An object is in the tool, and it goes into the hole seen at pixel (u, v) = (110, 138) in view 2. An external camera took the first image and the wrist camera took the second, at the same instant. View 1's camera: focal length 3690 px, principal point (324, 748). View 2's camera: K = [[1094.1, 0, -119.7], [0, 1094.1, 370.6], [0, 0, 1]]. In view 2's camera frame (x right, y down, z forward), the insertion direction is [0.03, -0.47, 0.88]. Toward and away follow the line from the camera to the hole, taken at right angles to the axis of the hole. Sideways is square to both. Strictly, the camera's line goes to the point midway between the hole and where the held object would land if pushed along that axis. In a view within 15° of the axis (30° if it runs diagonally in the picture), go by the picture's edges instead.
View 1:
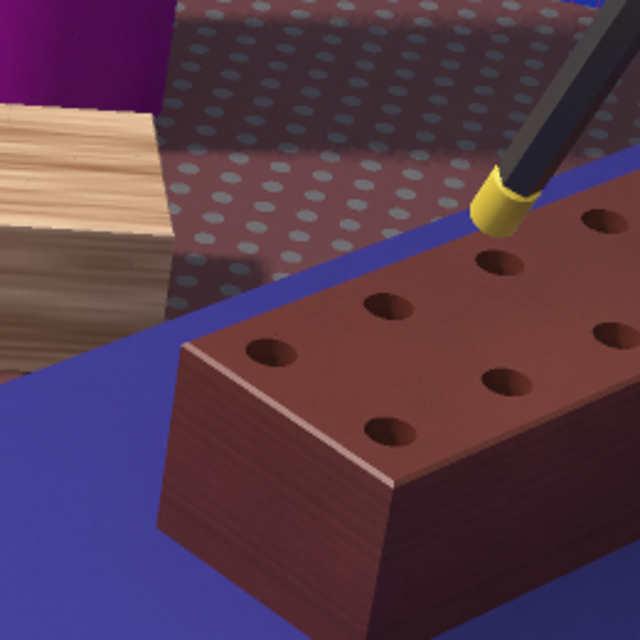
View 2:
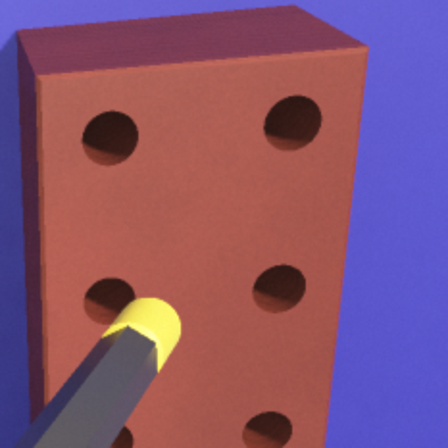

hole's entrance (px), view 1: (390, 431)
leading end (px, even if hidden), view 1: (491, 219)
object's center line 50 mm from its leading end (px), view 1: (610, 43)
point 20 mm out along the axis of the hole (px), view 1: (407, 337)
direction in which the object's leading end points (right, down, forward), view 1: [-0.36, 0.47, 0.81]
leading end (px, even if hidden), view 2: (151, 324)
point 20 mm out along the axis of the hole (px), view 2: (129, 174)
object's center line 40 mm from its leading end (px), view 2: (69, 438)
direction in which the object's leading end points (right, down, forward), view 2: [0.45, -0.38, 0.81]
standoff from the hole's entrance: 38.6 mm
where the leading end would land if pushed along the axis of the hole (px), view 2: (111, 233)
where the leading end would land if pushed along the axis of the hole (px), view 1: (456, 402)
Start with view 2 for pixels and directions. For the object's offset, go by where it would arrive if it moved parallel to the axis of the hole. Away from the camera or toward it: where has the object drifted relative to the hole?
Away from it
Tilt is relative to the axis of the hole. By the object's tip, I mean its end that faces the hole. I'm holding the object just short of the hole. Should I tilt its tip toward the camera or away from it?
Toward the camera.
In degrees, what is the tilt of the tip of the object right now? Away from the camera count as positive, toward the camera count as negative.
+15°
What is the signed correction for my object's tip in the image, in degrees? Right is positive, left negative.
-20°
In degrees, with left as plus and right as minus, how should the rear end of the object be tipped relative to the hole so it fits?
-20°
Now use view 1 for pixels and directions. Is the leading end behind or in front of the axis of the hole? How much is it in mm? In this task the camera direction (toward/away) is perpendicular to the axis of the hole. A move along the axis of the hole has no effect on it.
behind, 14.0 mm
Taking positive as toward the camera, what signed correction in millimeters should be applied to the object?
+14.0 mm
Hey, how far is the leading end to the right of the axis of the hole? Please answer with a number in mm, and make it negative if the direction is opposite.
+10.8
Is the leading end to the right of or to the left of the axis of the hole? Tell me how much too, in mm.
right, 10.8 mm
